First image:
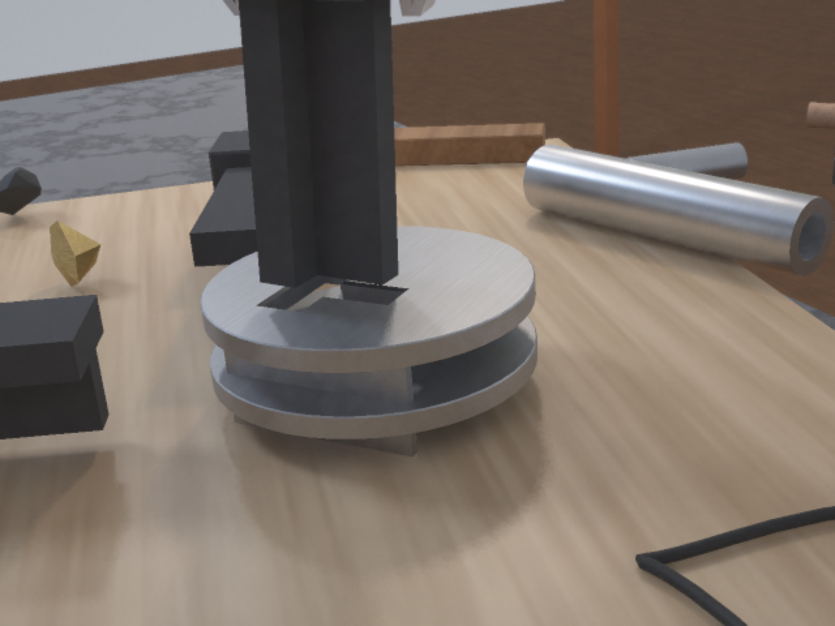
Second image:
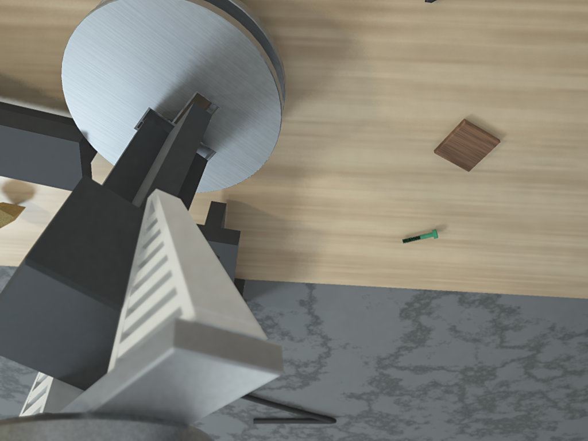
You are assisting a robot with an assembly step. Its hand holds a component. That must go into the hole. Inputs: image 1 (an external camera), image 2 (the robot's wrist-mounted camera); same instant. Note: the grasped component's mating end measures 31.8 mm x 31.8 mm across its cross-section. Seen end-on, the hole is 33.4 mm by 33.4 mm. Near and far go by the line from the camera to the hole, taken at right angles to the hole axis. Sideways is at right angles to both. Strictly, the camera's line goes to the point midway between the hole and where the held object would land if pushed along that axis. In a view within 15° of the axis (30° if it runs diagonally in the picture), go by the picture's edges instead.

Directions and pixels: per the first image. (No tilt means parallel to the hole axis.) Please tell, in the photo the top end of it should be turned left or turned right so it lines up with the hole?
left

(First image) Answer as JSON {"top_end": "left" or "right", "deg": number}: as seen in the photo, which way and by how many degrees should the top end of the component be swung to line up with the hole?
{"top_end": "left", "deg": 3}

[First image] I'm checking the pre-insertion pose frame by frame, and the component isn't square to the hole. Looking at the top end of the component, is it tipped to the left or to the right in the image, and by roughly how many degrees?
To the right, about 3°
